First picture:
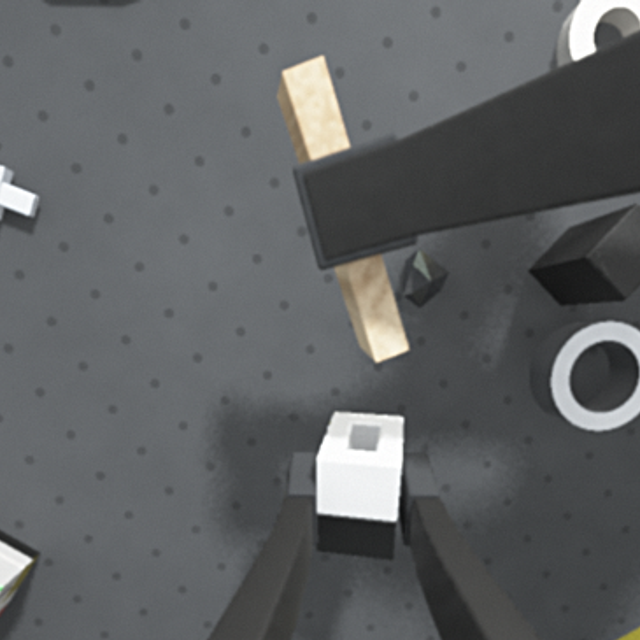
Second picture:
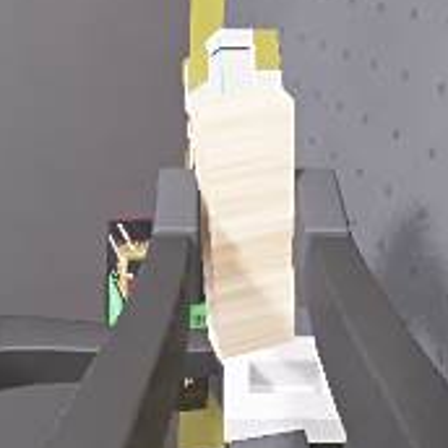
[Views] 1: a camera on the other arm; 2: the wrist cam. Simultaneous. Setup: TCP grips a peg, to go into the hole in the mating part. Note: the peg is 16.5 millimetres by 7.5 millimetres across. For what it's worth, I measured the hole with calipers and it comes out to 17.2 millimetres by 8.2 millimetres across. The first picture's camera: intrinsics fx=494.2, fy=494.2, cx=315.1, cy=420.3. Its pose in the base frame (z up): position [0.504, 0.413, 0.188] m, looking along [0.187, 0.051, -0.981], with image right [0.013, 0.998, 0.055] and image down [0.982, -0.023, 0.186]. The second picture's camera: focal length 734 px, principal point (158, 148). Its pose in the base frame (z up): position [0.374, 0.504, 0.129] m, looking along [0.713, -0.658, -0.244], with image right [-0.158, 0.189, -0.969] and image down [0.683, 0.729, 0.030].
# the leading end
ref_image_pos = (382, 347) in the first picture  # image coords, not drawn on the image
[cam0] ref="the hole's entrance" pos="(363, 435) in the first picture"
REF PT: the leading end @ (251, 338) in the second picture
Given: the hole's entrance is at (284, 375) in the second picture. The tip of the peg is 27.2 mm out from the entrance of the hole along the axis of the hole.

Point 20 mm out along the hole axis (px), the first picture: (367, 365)
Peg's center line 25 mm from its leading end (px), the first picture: (348, 239)
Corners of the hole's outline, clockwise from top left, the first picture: (352, 421), (380, 423), (377, 451), (344, 448)
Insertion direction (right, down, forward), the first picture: [0.00, 0.91, 0.42]
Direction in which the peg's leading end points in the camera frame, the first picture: [0.34, 0.87, 0.37]
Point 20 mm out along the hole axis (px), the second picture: (289, 336)
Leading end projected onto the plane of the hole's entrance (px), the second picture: (249, 391)
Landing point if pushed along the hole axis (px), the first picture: (376, 451)

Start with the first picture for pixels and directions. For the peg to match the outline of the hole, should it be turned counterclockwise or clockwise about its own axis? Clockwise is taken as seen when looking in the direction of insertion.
Clockwise

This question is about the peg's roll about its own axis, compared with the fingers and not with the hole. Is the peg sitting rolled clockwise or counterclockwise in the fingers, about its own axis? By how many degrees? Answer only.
18 degrees counterclockwise

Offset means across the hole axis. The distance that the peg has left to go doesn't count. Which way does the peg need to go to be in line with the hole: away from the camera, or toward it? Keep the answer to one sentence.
It needs to go away from the camera.

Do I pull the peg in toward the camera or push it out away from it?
Push it out away from the camera, 8.8 mm.

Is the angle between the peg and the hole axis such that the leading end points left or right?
Right

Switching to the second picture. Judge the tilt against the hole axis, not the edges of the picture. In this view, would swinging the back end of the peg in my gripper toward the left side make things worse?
Yes

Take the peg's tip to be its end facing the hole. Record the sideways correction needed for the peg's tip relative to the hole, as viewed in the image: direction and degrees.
Left, 4°

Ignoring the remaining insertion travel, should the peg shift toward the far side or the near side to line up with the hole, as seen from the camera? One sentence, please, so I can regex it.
It should shift toward the far side.
